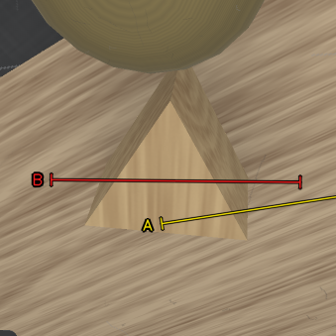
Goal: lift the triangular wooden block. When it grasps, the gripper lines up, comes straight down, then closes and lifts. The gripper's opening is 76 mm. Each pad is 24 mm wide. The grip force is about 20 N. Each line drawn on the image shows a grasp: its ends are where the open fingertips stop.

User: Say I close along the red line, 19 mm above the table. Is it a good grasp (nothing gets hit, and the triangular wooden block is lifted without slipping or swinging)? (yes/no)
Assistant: yes
